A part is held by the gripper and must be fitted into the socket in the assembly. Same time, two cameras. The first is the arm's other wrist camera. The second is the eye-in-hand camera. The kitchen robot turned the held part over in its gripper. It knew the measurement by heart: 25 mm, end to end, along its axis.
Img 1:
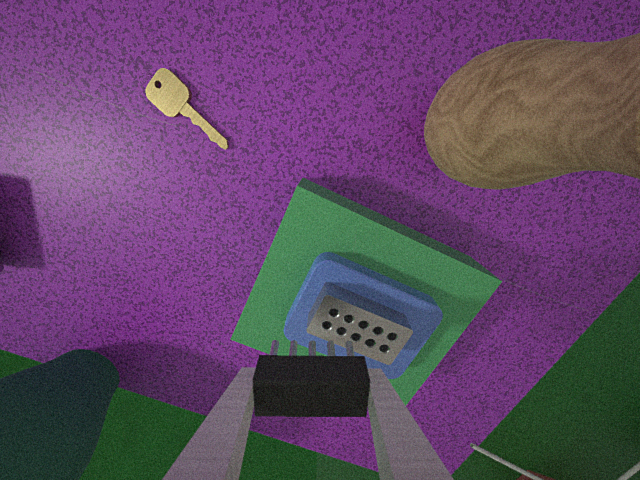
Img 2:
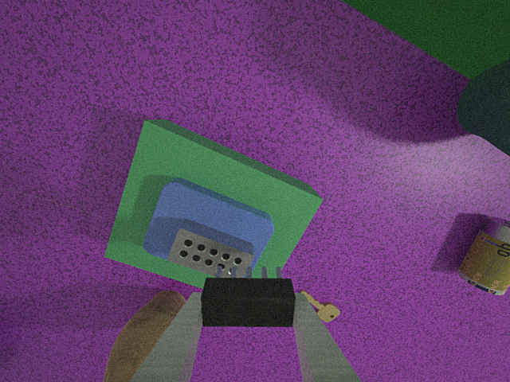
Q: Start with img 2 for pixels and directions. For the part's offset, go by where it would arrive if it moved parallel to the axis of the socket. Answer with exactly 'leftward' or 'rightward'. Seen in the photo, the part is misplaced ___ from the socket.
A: rightward
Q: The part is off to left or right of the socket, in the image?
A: Right
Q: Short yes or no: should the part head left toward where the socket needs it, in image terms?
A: Yes
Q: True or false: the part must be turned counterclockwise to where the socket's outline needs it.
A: False
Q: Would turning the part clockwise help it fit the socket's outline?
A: Yes.
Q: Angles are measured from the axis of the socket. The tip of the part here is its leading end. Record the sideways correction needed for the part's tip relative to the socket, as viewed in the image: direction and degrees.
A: Left, 2°
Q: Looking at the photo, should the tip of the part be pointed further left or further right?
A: It should be pointed further left.
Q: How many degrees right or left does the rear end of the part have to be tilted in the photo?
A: 2° right.
